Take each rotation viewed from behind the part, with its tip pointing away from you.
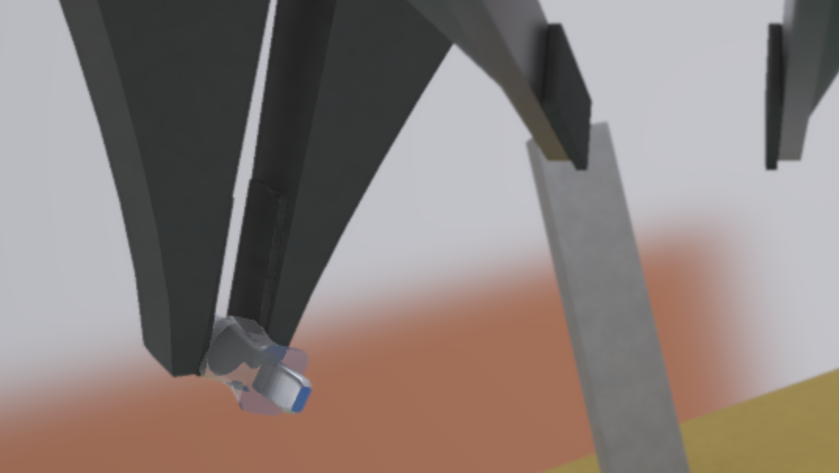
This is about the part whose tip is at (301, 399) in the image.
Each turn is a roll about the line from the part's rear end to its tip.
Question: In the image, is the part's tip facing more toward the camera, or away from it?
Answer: toward
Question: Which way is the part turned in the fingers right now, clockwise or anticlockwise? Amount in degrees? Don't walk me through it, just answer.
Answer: anticlockwise, 18 degrees
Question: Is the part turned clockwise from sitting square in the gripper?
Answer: no
